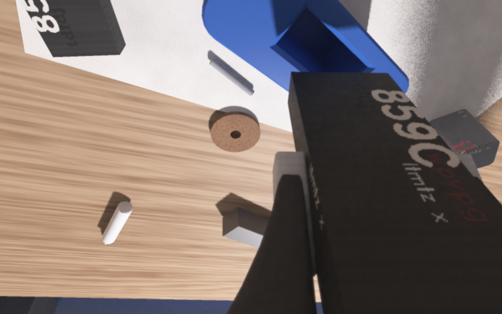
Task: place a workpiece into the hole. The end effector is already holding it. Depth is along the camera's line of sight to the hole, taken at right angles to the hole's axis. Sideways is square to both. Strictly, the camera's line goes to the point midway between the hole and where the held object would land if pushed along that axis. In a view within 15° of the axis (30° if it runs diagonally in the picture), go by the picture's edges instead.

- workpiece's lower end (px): (335, 88)
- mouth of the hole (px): (325, 58)
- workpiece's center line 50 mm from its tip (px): (379, 185)
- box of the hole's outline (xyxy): [276, 8, 369, 96]
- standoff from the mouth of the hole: 17 mm
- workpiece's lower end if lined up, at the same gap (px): (336, 79)
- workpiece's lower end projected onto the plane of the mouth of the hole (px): (324, 67)
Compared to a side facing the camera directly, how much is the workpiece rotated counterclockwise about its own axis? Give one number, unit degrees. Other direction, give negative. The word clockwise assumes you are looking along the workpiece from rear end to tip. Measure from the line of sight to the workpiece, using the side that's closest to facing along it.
-33
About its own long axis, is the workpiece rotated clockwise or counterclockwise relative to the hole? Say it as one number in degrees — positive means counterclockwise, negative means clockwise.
+38
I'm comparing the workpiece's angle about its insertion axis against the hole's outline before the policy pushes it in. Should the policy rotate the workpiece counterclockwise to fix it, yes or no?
No.
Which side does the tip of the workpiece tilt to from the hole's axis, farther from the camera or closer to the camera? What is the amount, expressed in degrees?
farther, 6°
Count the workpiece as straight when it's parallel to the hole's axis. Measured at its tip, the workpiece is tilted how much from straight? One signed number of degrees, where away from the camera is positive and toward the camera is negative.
+6°
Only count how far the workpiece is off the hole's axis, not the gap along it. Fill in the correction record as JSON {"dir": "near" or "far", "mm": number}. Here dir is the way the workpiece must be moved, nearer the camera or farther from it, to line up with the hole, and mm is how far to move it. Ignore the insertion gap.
{"dir": "near", "mm": 4}
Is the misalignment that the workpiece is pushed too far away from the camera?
Yes
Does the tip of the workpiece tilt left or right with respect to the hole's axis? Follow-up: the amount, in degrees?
right, 1°
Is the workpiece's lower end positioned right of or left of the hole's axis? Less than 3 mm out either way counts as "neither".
neither
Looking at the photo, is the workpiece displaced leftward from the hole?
Yes
